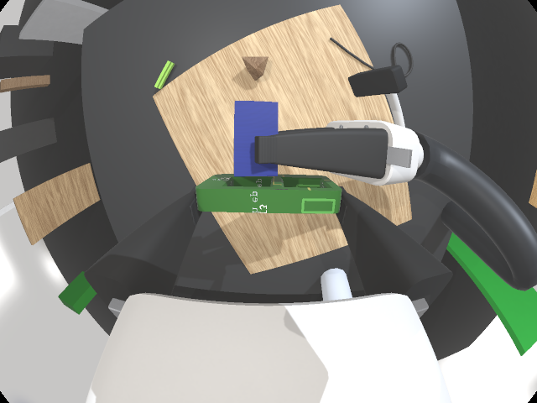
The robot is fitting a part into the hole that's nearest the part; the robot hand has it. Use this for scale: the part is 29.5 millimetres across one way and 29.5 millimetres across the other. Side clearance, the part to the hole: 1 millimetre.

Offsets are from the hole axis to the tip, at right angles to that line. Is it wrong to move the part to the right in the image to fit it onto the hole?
Yes

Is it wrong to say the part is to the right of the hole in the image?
No

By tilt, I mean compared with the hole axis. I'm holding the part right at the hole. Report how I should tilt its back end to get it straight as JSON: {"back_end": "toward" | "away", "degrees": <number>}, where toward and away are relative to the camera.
{"back_end": "toward", "degrees": 7}
